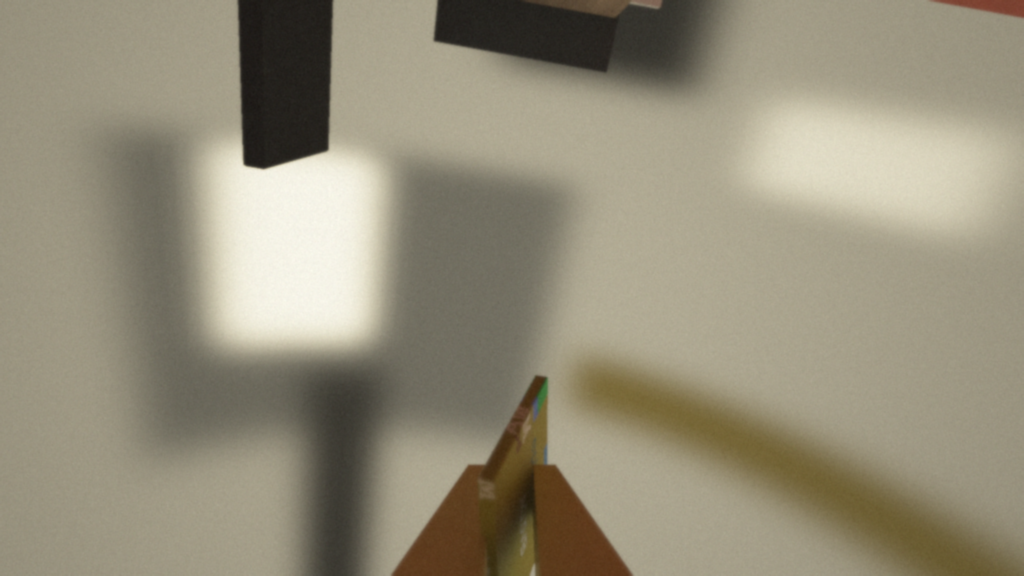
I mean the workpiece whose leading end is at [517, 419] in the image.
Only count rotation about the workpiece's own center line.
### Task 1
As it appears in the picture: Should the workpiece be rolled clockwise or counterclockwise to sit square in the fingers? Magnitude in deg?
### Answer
19.2° counterclockwise
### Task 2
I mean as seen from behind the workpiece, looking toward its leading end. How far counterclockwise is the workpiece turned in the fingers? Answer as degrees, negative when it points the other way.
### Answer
19.2
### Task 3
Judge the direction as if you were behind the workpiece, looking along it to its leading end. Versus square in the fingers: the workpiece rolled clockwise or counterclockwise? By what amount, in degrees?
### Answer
19.2° counterclockwise
